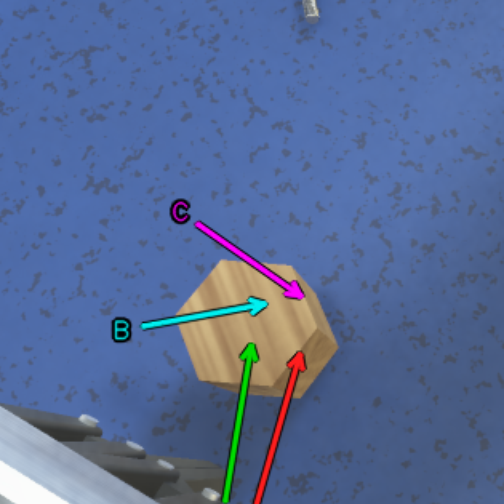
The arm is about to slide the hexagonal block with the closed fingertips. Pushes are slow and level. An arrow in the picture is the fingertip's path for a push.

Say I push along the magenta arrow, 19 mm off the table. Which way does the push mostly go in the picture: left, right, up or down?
right

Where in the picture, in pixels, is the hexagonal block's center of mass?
[262, 332]

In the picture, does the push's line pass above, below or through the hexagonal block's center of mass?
Above it

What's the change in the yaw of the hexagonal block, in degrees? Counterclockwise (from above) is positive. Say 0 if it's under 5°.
-43
